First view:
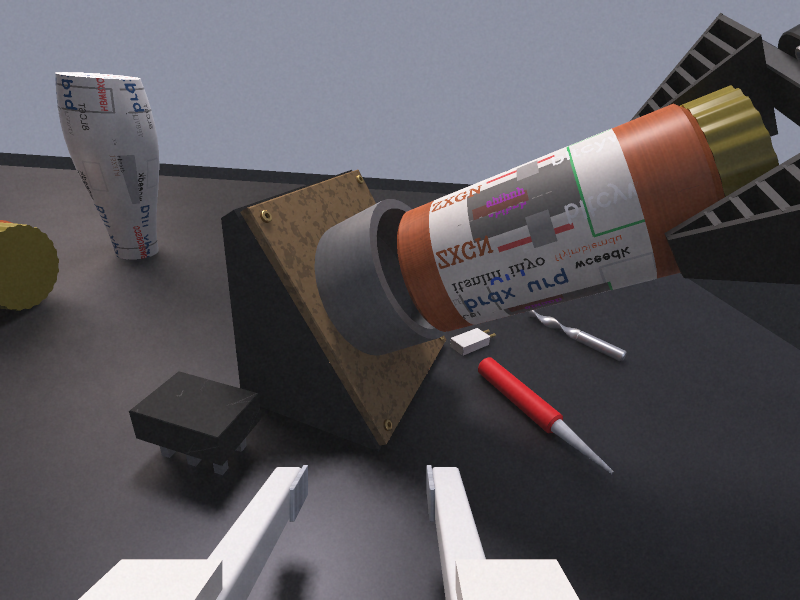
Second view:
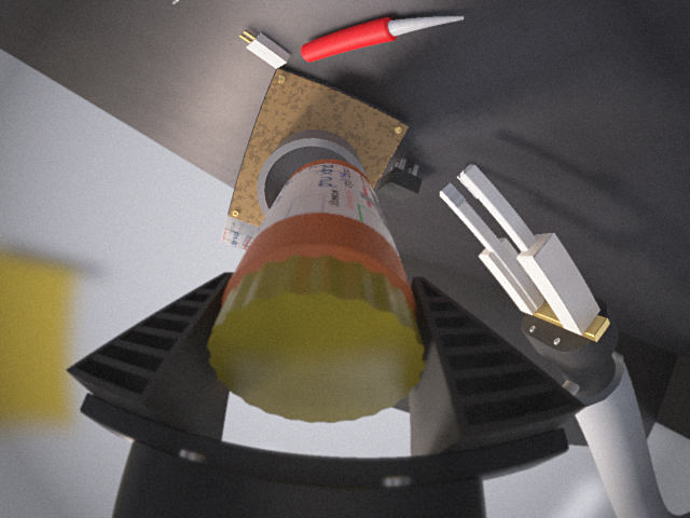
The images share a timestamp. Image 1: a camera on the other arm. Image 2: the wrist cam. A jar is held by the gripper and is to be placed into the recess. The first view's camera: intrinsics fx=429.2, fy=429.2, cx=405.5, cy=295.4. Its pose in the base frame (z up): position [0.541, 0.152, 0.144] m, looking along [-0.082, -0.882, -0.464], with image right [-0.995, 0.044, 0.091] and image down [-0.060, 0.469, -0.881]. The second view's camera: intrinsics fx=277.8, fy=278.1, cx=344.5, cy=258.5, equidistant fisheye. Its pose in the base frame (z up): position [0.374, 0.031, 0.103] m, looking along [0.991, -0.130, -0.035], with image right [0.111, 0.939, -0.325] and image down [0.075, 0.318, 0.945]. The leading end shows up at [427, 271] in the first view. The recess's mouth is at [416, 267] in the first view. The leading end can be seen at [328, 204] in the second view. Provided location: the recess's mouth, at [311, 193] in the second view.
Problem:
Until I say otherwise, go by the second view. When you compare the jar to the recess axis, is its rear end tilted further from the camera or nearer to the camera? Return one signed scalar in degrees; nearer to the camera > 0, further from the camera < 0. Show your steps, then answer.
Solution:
If it were straight, the jar would be seen about 25° from end-on
It's seen about 20° from end-on
Its rear end leans 25 - 20 = 5° nearer to the camera, so its leading end points further from the camera
So: +5

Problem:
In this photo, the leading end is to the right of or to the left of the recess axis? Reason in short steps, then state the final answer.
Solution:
Leading end at [328, 204], recess at [311, 193]
Gap along the axis ≈ 8.5 mm
Pushed straight in, it lands at [328, 197]
Its miss has a component of 17.3 px to the right
Scale that way ≈ 1.75 px/mm
Offset = 17.3 / 1.75 = 9.9 mm
So: Right

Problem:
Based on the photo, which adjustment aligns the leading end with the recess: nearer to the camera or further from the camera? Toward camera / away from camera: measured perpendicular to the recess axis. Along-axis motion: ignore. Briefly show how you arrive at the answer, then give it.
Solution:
The second view: leading end at [328, 204], recess at [311, 193]
The first view: leading end at [427, 271], recess at [416, 267]
Let g be the gap along the axis, d the offset away from the second view's camera, and s the offset to the right in the second view
s ≈ 9.9 mm
In the second view it looks 4.3 mm out along the axis: 0.39 g + 0.92 d - 0.07 s = 4.3
In the first view it looks 3.3 mm out along the axis: 0.89 g - 0.22 d - 0.4 s = 3.3
Solving: g = 8.6 mm, d = 1.8 mm
So: Nearer

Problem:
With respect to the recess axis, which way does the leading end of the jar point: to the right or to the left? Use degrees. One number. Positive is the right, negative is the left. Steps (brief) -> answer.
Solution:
Leading end at [328, 204]
50 mm back along its center line: [324, 248]
If it were straight, that would be at [327, 257]
The difference has a component of 3.9 px to the left
At about 2.57 px/mm, that's 3.9 / 2.57 = 1.5 mm
Its rear end leans asin(1.5 / 50) = 2° that way, so its leading end points to the right
So: +2
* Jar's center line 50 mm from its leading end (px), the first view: [550, 231]
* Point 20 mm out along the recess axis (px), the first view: [456, 251]
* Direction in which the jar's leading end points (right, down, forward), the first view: [-0.86, 0.26, 0.43]
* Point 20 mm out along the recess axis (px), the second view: [309, 208]
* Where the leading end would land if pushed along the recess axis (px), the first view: [409, 278]

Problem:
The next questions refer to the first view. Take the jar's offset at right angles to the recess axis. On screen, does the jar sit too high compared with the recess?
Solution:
No

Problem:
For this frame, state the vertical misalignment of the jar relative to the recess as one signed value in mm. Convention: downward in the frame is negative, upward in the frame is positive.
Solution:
-3.3 mm
